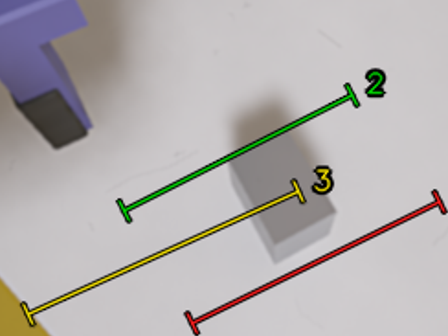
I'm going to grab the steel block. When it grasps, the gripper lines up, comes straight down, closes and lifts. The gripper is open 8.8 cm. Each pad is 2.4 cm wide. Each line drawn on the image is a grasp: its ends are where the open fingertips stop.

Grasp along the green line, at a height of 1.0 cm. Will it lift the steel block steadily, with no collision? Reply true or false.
true
